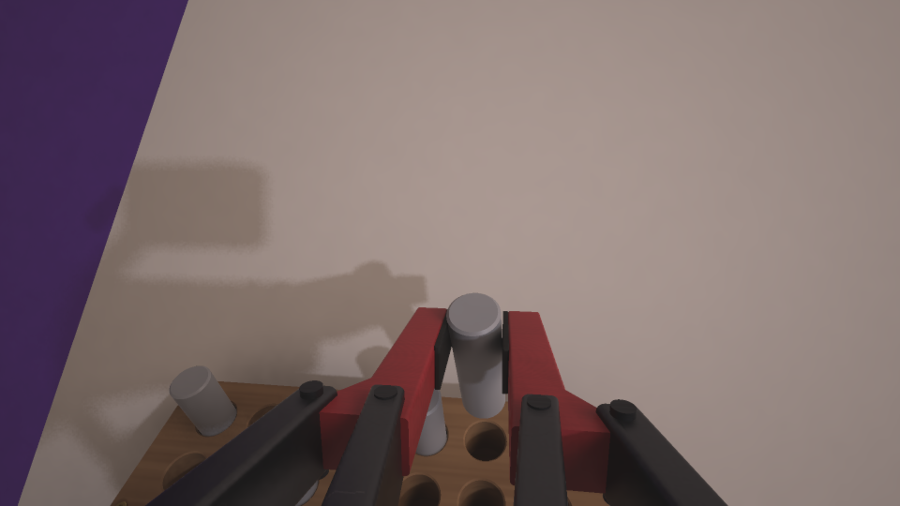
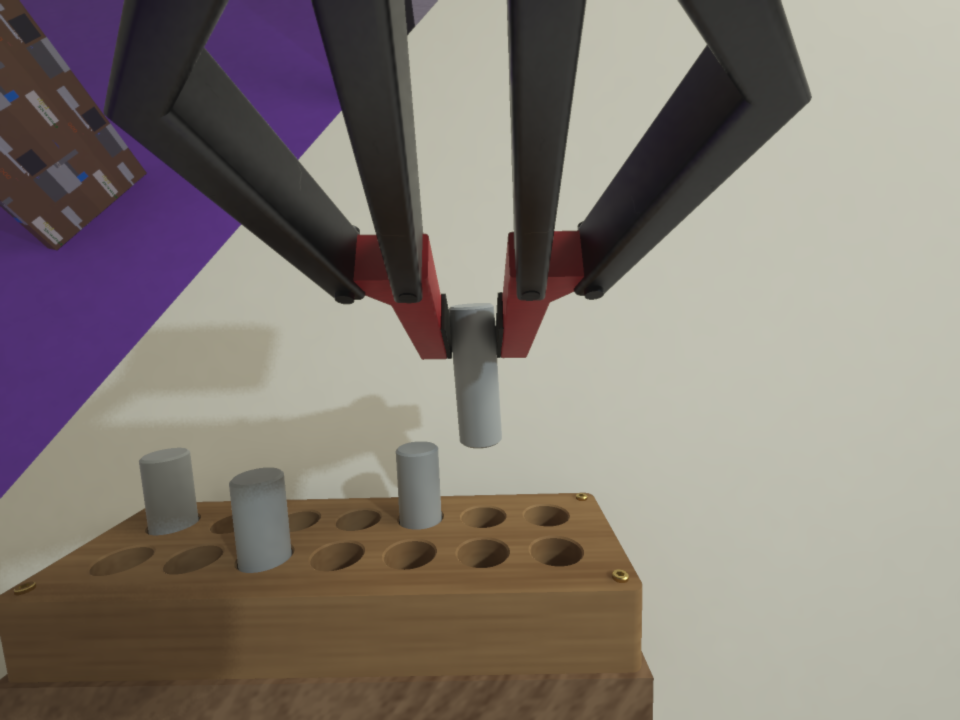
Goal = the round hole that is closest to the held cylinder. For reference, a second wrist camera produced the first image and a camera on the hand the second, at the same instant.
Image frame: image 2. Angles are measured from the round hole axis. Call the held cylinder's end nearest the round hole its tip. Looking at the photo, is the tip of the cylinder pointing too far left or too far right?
It's pointing too far right.
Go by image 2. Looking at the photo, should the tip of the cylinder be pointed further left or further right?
It should be pointed further left.
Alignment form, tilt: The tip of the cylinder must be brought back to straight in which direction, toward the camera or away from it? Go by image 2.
The tip must be brought back 5° toward the camera.
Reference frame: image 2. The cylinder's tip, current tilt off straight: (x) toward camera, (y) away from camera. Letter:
y
